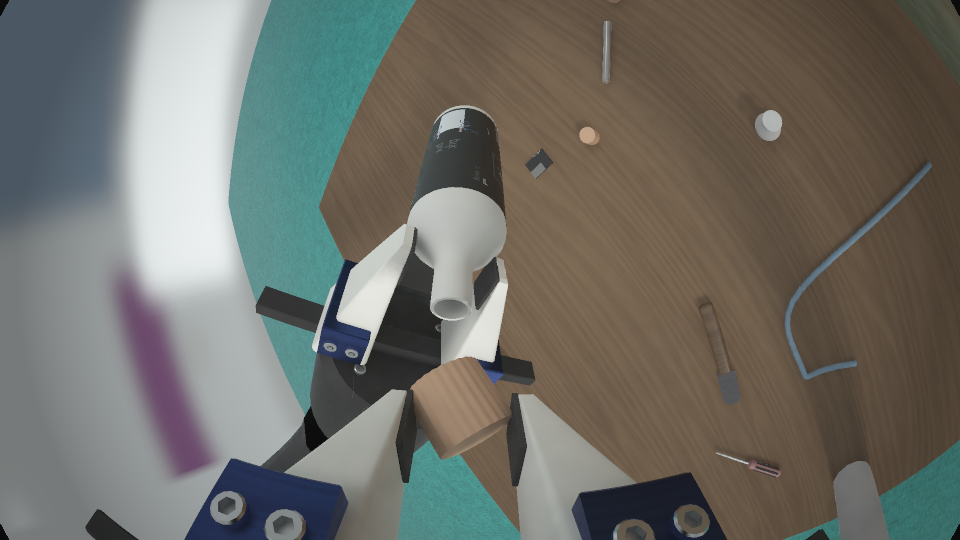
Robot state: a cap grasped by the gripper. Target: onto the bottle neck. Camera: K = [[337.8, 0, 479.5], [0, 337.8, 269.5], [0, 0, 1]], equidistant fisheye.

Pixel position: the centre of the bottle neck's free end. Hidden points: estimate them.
(450, 309)

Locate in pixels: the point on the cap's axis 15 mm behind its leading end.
(475, 434)

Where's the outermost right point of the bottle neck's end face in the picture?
(471, 311)

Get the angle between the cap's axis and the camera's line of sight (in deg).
71.2 deg

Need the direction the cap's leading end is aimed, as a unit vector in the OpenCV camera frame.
[-0.52, -0.68, 0.51]

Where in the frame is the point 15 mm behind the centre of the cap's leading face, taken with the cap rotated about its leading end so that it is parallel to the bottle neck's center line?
(439, 442)

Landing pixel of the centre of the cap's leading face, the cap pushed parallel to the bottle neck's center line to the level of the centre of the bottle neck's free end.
(448, 295)

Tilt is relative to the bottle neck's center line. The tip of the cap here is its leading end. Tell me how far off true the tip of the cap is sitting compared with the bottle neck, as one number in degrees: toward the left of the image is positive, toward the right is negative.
32.0°

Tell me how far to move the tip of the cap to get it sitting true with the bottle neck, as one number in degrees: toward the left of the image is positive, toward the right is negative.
-32.0°

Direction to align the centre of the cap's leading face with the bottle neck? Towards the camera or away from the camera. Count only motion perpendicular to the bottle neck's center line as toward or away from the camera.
Away

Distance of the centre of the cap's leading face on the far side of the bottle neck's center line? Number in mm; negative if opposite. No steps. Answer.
-7

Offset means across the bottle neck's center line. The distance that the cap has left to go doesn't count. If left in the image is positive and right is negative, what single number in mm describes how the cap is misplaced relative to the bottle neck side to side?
+1 mm

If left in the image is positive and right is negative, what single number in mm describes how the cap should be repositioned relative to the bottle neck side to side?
-1 mm
